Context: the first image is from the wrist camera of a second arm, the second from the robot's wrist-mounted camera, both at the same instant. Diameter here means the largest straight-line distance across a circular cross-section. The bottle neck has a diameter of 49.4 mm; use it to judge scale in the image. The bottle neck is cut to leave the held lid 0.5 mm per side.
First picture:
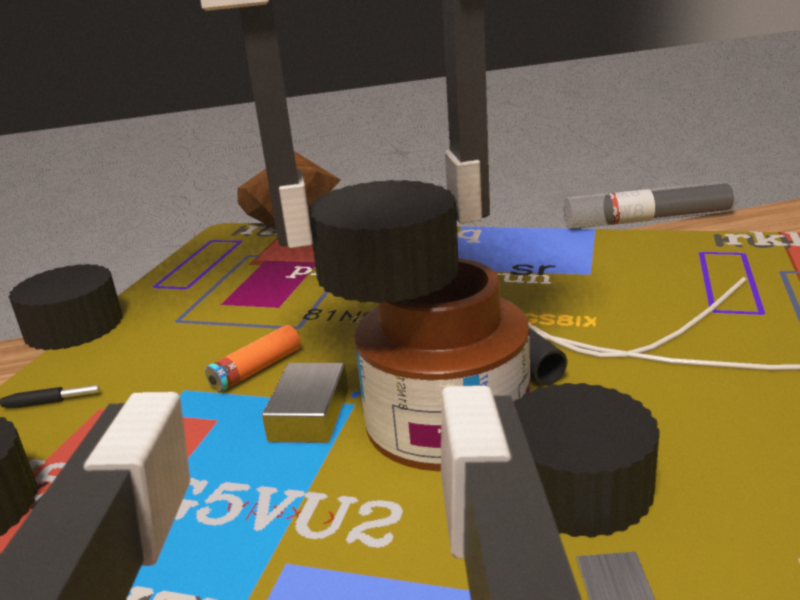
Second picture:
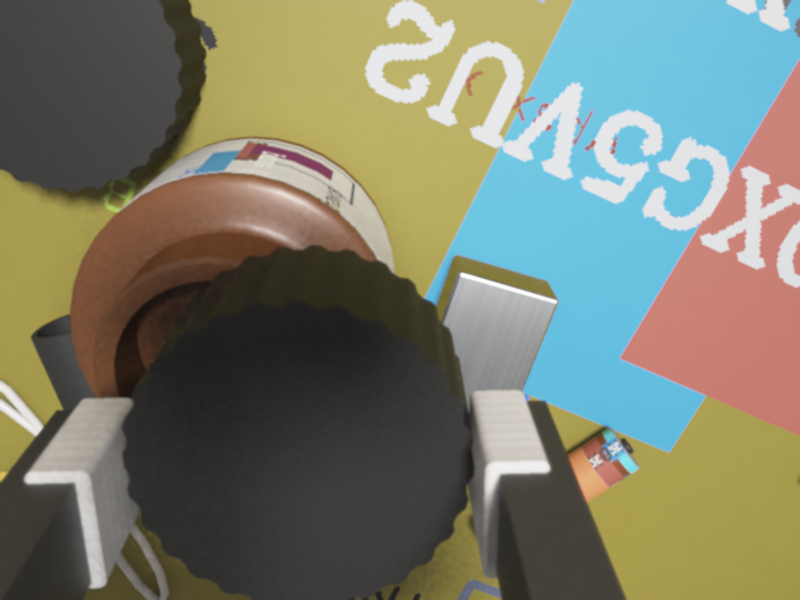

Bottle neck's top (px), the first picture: x=437, y=281
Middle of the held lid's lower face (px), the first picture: x=387, y=271
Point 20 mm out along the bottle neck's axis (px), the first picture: x=434, y=234
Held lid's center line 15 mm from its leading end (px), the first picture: x=384, y=235
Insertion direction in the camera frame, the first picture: [0.08, 0.89, 0.44]
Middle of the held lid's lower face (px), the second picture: x=314, y=385
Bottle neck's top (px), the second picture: x=217, y=376
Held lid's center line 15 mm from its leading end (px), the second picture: x=306, y=424
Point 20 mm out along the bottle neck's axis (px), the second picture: x=196, y=427
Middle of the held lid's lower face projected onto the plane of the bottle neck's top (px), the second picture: x=317, y=366
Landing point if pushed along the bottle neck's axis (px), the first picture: x=389, y=290

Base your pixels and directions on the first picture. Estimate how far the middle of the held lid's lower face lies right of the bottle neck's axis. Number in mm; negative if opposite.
-19

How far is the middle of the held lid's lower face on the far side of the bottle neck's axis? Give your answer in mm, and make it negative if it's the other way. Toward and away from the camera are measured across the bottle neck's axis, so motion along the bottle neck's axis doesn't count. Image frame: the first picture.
-5

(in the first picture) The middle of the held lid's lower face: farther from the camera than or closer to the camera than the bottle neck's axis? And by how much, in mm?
5 mm closer
